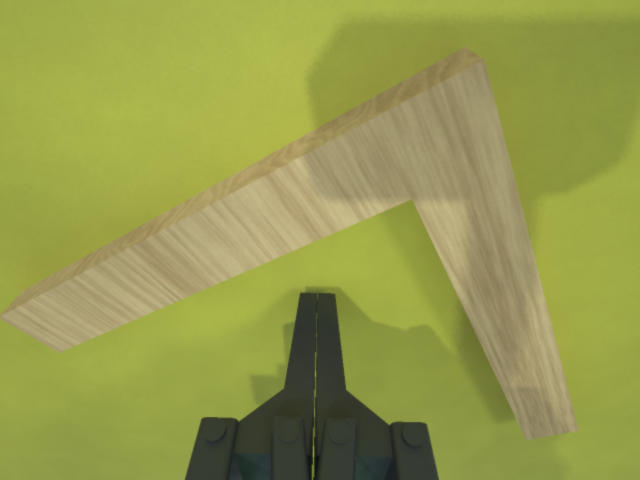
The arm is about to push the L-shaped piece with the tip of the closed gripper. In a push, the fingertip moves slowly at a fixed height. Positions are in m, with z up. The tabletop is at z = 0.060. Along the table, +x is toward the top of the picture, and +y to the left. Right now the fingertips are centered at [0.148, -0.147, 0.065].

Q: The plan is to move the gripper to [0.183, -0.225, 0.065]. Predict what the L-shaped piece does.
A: It slides along with almost no turn.

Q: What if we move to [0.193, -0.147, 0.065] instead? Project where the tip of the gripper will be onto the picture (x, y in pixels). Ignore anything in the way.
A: [315, 193]

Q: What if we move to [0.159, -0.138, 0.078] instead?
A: [284, 327]

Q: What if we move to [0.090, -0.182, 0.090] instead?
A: [414, 476]
